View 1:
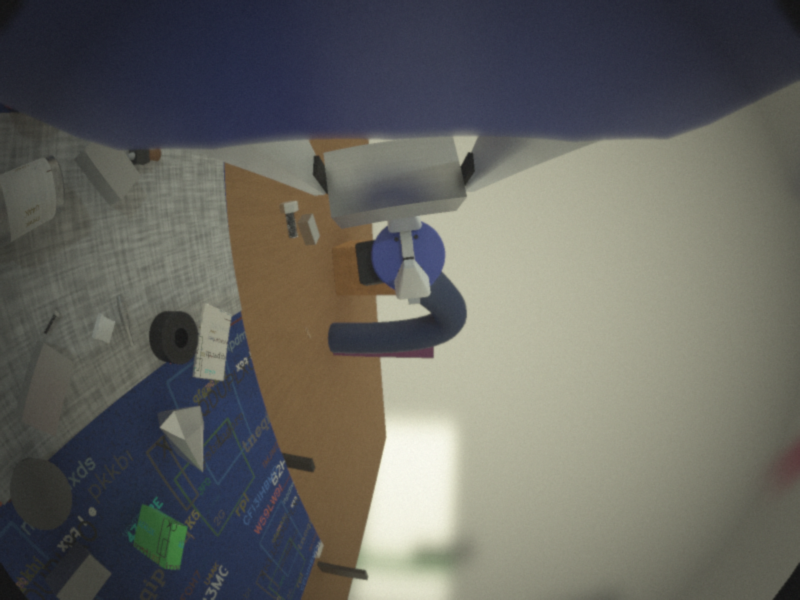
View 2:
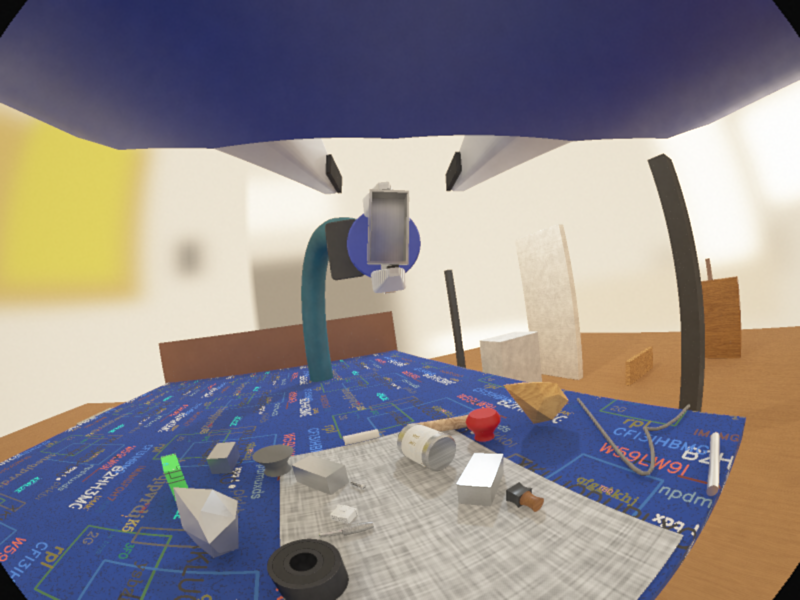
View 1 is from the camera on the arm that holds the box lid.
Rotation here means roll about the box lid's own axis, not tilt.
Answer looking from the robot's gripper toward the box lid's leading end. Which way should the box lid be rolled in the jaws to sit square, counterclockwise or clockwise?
Clockwise
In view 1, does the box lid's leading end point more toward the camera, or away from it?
Away
